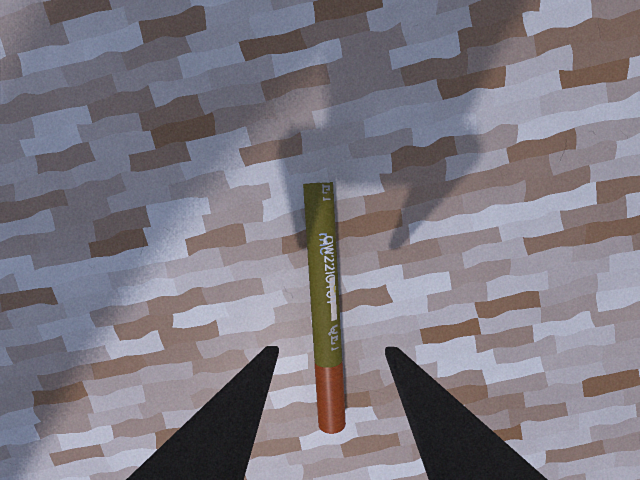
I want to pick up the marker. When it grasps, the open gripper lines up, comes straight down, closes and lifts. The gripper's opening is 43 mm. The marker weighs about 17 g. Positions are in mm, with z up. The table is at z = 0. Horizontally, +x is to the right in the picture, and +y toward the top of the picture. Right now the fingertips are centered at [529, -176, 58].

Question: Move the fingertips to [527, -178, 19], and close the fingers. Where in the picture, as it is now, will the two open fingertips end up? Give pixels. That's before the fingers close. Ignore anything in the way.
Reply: [286, 320] and [368, 320]

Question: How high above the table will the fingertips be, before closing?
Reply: 19 mm

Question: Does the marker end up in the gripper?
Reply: No

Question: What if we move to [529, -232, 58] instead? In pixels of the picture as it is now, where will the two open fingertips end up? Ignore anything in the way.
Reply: [281, 474] and [381, 475]

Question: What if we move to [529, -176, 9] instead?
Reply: [291, 308] and [368, 309]

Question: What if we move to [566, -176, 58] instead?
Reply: [368, 351] and [475, 352]

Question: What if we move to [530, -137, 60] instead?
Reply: [278, 257] and [390, 257]

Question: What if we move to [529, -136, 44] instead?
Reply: [281, 249] and [381, 249]

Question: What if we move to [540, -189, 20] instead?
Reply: [310, 339] and [392, 339]

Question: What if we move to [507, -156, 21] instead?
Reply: [245, 279] and [329, 279]
